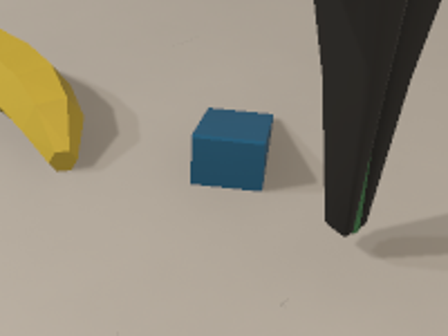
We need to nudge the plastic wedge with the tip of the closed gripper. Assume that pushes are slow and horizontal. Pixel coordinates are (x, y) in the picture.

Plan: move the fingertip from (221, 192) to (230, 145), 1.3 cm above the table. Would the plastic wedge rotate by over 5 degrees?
No.
